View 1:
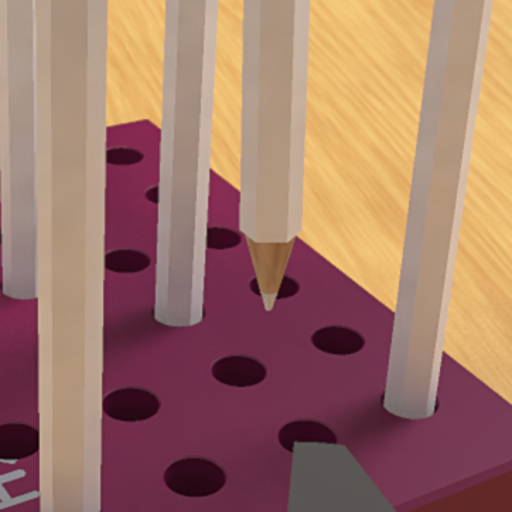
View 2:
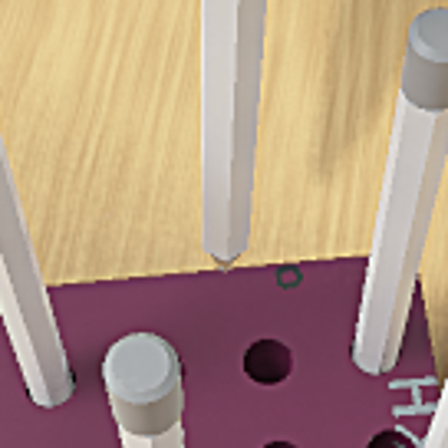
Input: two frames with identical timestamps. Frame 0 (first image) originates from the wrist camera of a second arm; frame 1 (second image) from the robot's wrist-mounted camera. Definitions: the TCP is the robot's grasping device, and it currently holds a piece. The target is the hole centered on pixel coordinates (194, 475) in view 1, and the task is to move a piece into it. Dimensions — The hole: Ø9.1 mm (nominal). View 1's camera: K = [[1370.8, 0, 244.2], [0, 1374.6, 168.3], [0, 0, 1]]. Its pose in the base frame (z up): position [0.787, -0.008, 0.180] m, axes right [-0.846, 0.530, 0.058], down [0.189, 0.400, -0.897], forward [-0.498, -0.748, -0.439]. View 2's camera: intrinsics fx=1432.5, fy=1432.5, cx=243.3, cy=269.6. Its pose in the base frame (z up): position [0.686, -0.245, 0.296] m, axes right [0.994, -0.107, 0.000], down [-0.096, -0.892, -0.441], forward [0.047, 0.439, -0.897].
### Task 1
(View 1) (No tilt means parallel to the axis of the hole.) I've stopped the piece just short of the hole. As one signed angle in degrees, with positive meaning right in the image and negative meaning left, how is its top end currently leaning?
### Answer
-3°

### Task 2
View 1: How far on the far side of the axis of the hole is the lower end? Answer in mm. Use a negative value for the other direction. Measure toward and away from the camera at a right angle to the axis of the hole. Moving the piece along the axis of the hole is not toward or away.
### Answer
0

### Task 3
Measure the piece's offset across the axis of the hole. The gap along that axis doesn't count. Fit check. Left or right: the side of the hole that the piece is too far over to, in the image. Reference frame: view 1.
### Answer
Right

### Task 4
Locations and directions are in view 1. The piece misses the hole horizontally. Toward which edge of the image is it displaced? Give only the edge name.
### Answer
right
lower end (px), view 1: [268, 308]
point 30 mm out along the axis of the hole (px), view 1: [203, 300]
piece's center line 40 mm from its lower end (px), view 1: [275, 31]
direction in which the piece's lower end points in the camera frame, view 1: [-0.02, 0.91, 0.42]
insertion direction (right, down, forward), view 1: [-0.06, 0.90, 0.44]
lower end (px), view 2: [223, 268]
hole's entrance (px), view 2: [267, 361]
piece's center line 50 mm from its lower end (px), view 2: [229, 120]
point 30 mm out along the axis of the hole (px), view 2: [270, 291]
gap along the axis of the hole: 30 mm
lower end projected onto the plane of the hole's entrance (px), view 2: [225, 339]
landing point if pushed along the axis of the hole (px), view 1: [255, 481]

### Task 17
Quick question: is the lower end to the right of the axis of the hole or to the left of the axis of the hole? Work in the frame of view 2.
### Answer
left
